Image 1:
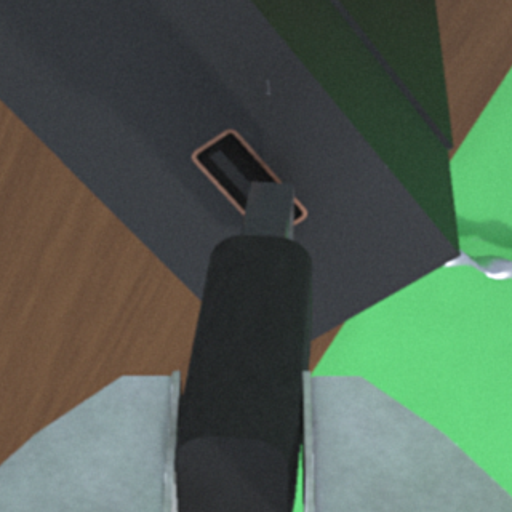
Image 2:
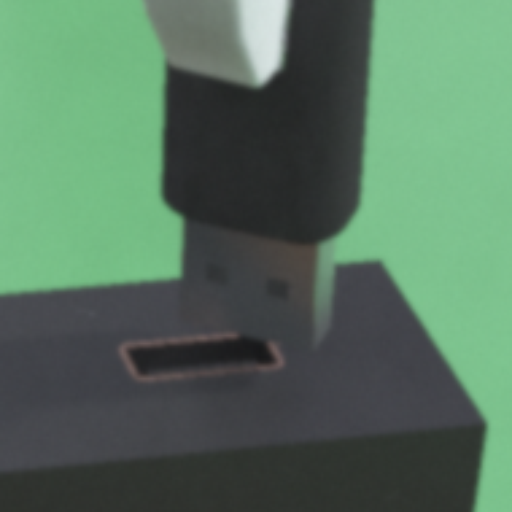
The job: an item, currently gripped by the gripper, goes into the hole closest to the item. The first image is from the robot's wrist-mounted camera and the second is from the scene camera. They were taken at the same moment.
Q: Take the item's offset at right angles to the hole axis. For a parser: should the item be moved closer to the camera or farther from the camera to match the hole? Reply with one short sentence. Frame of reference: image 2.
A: It should be moved closer to the camera.

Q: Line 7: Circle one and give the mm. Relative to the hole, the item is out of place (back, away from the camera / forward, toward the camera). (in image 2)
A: Back, away from the camera, 1.1 mm

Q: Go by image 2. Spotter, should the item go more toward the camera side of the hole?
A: Yes

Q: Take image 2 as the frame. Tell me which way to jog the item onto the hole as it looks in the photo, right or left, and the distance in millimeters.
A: Left, 4.1 millimeters

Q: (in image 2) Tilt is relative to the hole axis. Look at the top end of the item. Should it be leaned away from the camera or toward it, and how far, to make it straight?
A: Away from the camera, 3 degrees

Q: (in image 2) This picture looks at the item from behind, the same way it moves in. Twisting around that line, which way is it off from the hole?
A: Clockwise.

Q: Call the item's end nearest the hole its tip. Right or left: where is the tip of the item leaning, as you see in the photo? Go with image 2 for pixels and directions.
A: right

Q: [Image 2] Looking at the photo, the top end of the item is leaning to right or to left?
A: left

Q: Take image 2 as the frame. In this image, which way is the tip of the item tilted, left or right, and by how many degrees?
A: Right, 3 degrees
